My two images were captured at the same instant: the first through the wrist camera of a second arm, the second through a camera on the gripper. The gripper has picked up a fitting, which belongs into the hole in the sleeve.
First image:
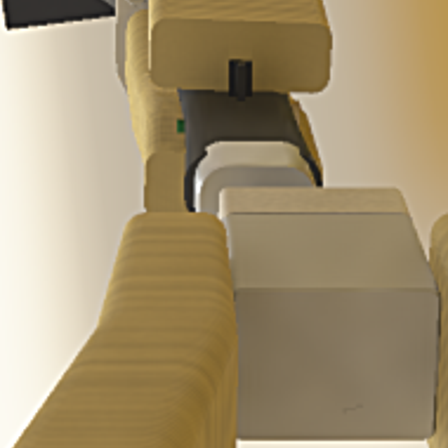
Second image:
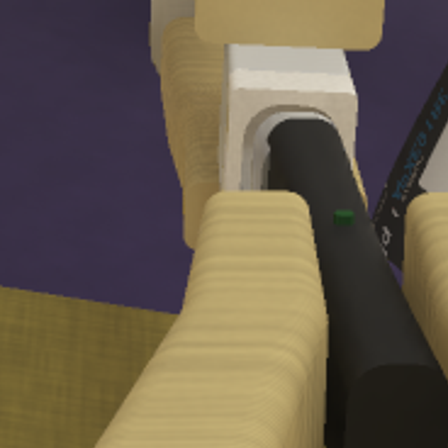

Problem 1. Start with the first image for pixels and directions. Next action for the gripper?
Swing the fitting's tail end 4° nearer to the camera, pivoting on its tip. Shift the fitting 4.2 mm to the right and 1.4 mm further from the camera. Then slide it straight in.
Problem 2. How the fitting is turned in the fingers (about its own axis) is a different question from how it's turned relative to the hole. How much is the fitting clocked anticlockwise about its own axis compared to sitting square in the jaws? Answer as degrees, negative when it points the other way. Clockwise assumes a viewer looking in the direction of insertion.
-2
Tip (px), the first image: (256, 205)
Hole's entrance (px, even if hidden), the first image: (309, 255)
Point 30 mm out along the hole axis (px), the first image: (285, 151)
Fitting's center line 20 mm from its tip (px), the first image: (245, 152)
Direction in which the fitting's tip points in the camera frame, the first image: [0.00, 0.20, -0.98]
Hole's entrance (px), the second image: (289, 165)
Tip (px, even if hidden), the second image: (294, 166)
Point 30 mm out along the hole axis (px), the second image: (308, 277)
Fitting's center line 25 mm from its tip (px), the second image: (328, 263)
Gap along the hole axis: 11.9 mm
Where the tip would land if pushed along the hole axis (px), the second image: (287, 128)
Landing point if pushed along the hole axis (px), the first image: (264, 250)
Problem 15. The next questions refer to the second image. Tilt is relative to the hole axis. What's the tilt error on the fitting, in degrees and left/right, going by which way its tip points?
4° left
